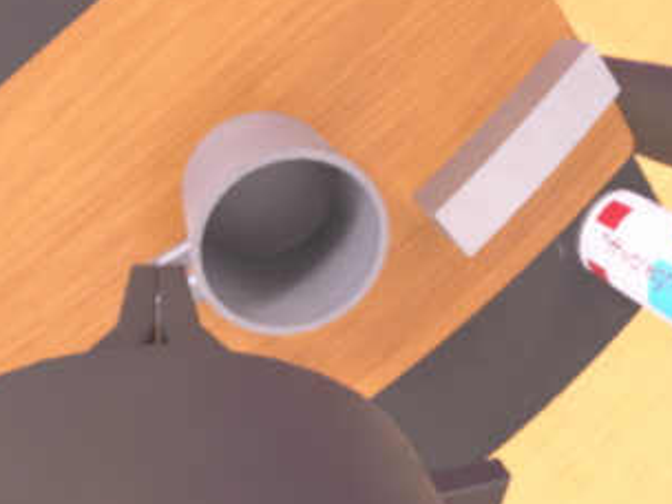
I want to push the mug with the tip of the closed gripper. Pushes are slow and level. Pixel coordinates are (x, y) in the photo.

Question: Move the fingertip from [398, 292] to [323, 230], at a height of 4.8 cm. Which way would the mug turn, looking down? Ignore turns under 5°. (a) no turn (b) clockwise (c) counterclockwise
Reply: c
